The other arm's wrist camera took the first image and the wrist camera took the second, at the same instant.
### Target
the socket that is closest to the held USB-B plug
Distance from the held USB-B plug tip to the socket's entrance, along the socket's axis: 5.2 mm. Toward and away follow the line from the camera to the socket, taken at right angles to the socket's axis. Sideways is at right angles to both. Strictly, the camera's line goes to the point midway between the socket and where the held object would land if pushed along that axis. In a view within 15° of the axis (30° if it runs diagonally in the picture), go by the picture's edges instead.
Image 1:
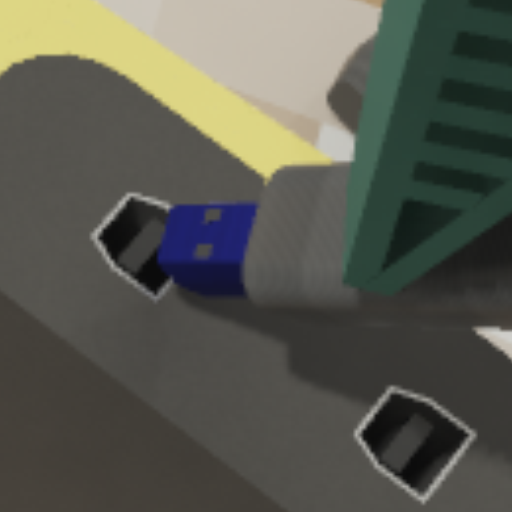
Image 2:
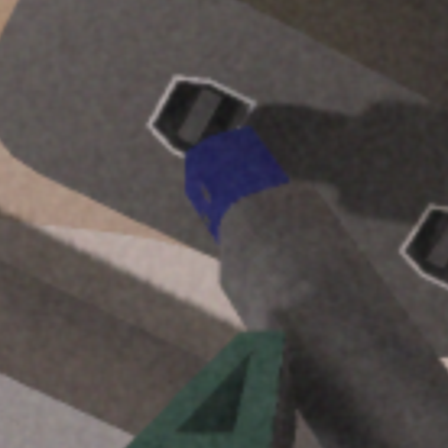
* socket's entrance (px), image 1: (147, 241)
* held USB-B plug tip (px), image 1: (188, 246)
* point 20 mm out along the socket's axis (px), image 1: (224, 145)
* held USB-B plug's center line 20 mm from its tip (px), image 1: (362, 243)
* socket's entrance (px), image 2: (198, 119)
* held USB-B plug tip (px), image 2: (216, 162)
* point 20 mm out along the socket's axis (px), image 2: (172, 205)
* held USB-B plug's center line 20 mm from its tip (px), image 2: (302, 289)
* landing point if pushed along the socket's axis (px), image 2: (221, 141)
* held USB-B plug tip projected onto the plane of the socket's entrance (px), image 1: (168, 269)
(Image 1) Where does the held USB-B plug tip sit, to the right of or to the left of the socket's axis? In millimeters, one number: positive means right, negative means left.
3.3
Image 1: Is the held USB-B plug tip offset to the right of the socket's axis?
yes
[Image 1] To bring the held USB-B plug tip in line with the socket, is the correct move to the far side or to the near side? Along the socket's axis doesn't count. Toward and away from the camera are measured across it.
far side
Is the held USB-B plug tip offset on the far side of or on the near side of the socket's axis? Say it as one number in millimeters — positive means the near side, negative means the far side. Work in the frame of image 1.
1.0
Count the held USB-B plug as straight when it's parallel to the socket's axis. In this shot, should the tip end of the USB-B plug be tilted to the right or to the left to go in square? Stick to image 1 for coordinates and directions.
It should be tilted to the right.
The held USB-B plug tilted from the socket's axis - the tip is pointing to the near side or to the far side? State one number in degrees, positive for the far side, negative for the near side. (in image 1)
0
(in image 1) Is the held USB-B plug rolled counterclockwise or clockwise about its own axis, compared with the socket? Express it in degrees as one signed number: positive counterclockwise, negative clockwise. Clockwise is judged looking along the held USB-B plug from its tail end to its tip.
30
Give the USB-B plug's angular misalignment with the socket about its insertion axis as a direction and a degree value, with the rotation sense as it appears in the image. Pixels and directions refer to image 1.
anticlockwise 30 deg
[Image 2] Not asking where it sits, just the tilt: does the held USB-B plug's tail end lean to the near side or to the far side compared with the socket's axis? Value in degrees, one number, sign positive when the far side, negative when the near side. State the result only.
9
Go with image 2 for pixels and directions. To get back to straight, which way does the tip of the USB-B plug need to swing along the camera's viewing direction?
Away from the camera
